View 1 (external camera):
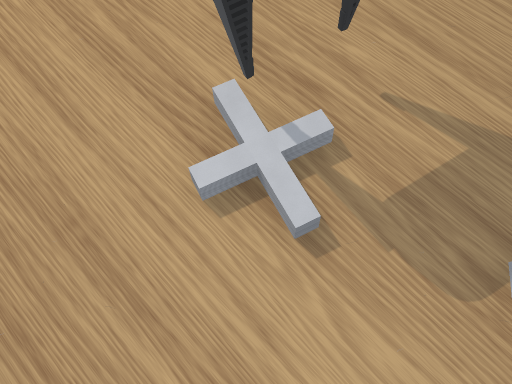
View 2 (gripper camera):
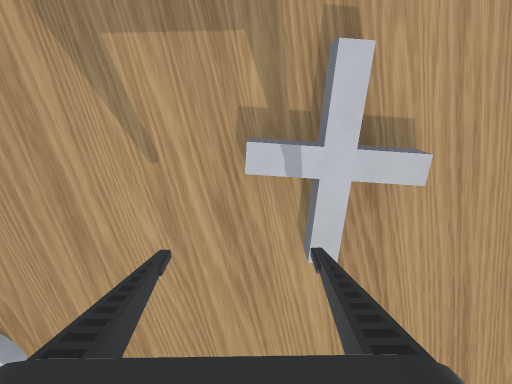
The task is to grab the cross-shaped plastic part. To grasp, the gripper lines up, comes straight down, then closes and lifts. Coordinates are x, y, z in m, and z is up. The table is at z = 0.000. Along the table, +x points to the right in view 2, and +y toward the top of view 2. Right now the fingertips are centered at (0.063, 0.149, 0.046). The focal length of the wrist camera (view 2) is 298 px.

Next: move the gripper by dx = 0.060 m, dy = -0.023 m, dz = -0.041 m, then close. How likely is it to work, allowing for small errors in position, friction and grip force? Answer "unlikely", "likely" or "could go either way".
likely
